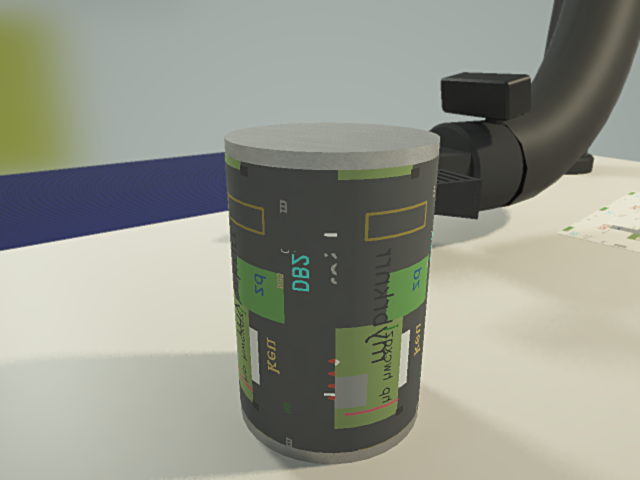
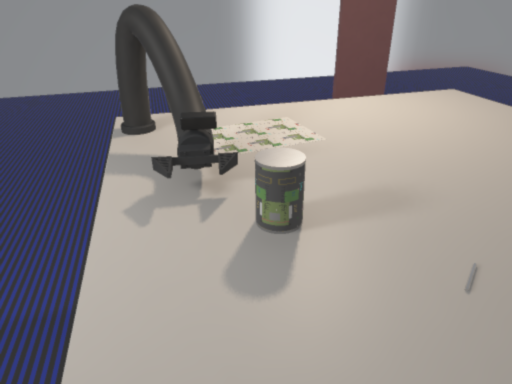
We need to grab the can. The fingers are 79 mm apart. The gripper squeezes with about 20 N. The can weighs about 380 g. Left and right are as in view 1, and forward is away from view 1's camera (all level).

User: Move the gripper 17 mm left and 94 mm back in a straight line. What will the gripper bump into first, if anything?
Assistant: The can
